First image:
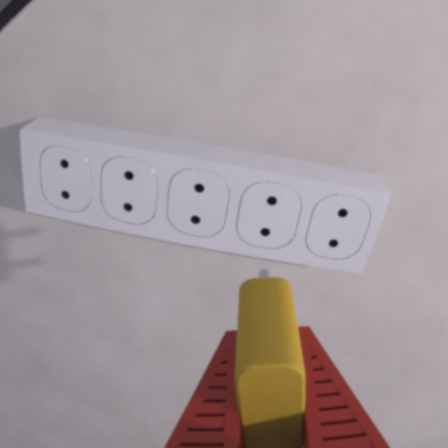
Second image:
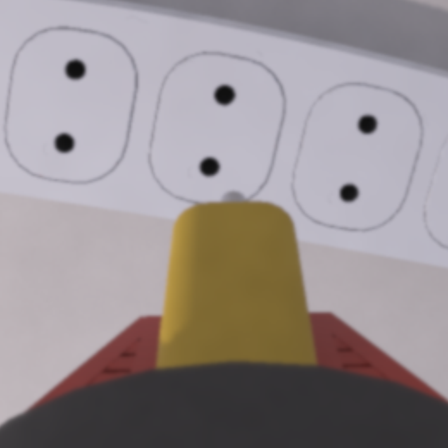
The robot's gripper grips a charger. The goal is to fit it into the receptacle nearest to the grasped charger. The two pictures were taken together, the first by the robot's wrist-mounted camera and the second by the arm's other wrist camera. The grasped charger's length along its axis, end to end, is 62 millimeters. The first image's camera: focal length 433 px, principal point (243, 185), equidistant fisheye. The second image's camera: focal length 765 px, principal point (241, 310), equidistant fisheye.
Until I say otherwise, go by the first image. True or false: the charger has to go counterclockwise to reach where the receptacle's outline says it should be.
False.
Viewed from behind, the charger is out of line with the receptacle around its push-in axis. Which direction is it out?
Counterclockwise
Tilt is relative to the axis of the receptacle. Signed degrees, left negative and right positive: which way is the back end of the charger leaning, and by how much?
+3.2°
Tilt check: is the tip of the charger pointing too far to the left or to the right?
left
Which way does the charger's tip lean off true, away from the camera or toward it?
Away
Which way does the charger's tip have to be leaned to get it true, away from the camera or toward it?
Toward
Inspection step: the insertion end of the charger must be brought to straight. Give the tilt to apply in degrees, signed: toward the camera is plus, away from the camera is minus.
8.0°
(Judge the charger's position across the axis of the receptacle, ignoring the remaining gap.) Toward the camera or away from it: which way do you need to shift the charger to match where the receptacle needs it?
Away
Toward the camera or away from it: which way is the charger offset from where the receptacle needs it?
Toward
